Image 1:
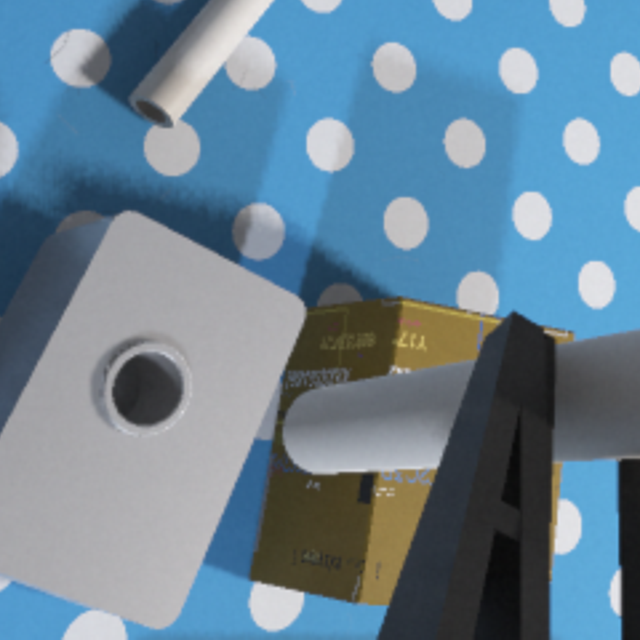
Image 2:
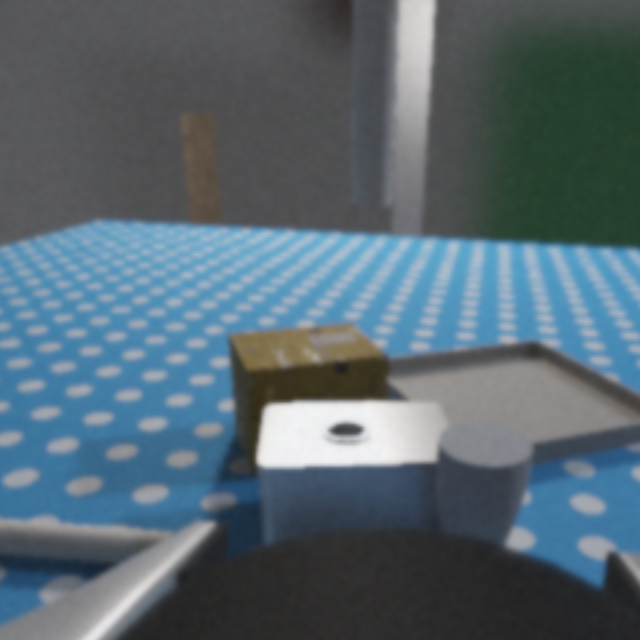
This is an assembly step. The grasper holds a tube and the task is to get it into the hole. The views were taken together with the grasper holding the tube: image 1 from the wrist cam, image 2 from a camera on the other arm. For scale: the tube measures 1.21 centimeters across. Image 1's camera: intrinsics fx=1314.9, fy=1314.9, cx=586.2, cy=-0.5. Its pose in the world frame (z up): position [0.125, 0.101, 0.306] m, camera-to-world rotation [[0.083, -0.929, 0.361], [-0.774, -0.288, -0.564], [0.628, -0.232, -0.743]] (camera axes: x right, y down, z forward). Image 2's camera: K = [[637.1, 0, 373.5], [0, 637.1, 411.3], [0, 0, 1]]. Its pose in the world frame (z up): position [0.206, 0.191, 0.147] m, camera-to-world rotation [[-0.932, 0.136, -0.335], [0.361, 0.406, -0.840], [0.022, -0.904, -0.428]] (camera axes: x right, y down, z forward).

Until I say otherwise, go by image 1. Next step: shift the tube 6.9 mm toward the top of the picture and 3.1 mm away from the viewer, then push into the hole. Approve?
Not yet. Tilt the tube's rear end 3° toward the bottom of the picture and 6° away from the viewer, pivoting on its leading end. Then make that move, and slide it straight in.
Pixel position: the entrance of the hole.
(148, 388)
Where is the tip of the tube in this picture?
(322, 430)
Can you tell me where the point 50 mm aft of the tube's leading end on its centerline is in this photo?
(481, 411)
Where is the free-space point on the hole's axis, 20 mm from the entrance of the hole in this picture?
(189, 386)
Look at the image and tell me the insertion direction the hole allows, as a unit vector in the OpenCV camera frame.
[-0.63, 0.23, 0.74]
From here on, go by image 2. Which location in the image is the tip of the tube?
(371, 202)
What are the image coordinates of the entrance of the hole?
(346, 429)
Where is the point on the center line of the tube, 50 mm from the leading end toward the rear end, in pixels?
(376, 7)
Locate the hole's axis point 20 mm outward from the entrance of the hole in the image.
(346, 377)
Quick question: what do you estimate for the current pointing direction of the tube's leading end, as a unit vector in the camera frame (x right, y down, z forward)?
[-0.03, 0.84, 0.54]
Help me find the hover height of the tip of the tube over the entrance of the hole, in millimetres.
77.2 mm
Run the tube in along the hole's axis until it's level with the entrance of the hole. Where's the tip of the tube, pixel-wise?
(367, 429)
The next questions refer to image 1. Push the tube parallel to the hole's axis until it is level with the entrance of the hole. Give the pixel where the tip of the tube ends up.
(129, 425)
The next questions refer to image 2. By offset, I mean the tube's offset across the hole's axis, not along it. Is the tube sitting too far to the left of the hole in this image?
No
